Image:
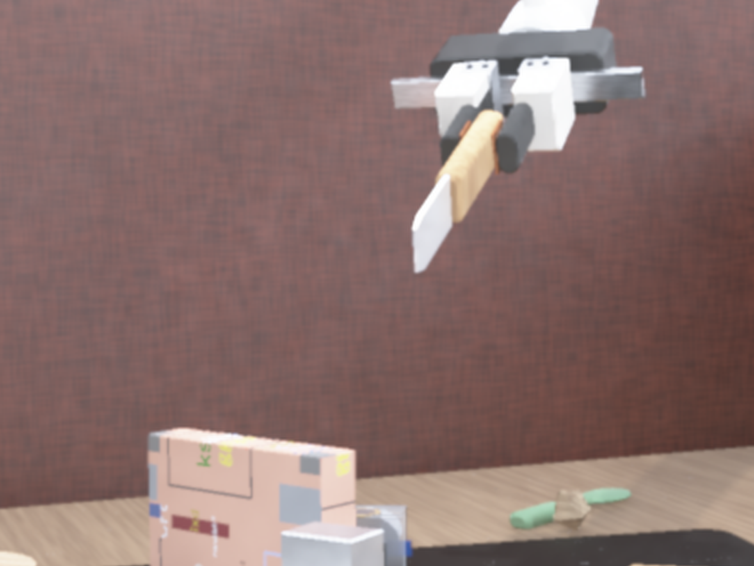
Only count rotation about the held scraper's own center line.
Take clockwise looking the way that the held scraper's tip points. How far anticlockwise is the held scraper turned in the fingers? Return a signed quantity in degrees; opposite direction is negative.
+5

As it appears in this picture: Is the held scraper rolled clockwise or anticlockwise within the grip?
clockwise

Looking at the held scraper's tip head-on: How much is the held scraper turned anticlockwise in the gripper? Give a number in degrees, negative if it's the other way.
-5
